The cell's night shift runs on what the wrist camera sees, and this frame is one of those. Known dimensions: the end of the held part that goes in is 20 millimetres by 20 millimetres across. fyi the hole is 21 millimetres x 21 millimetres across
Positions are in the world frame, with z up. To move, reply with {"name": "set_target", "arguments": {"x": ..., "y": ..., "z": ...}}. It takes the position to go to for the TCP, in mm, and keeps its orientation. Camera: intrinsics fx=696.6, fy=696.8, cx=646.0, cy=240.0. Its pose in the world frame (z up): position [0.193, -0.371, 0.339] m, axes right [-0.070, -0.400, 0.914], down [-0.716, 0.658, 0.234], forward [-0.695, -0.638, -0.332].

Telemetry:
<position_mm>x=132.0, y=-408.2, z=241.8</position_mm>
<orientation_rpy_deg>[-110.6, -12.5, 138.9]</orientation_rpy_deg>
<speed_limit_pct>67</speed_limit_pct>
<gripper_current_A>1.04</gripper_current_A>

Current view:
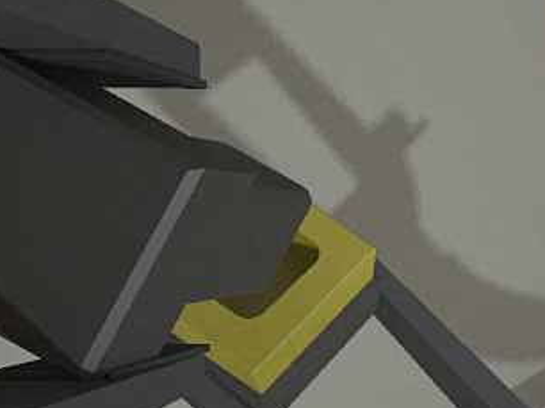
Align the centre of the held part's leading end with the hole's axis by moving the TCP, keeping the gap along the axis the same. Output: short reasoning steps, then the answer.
Now at x=132.0, y=-408.2, z=241.8
Move by x=2.7, y=-3.5, z=-3.7
x: 132.0 + 2.7 = 134.7
y: -408.2 - 3.5 = -411.7
z: 241.8 - 3.7 = 238.1
So: {"name": "set_target", "arguments": {"x": 134.7, "y": -411.7, "z": 238.1}}

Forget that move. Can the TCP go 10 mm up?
{"name": "set_target", "arguments": {"x": 132.0, "y": -408.2, "z": 251.8}}
